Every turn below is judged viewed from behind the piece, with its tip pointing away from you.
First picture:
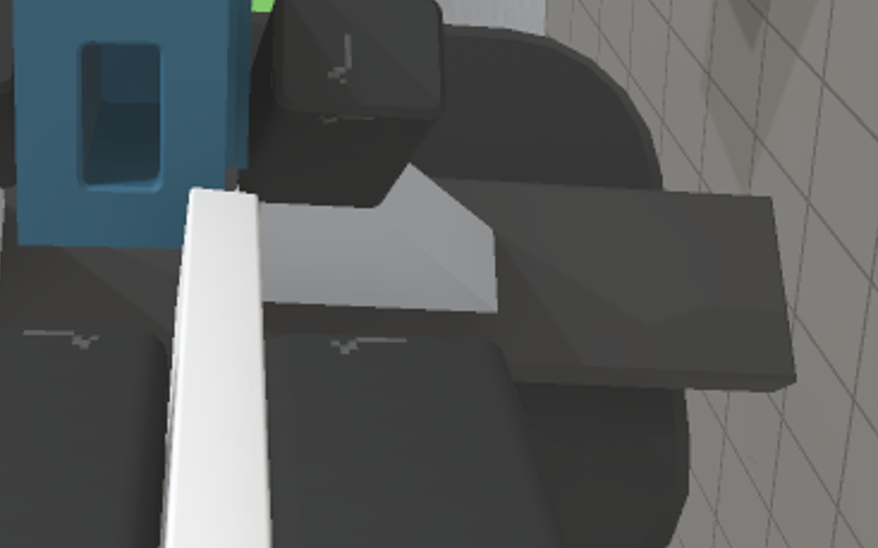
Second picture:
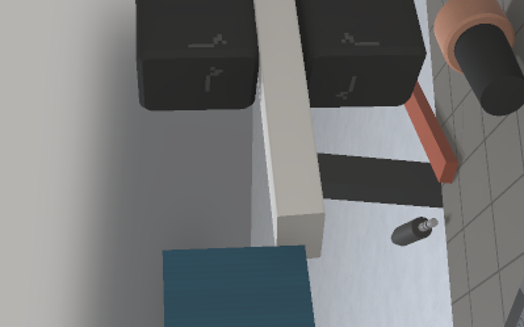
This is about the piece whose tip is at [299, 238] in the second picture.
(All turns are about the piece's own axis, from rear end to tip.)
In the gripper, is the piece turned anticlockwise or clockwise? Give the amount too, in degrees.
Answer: clockwise, 5 deg
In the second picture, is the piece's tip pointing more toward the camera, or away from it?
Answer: toward
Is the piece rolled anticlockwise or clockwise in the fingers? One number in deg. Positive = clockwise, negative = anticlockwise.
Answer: 5
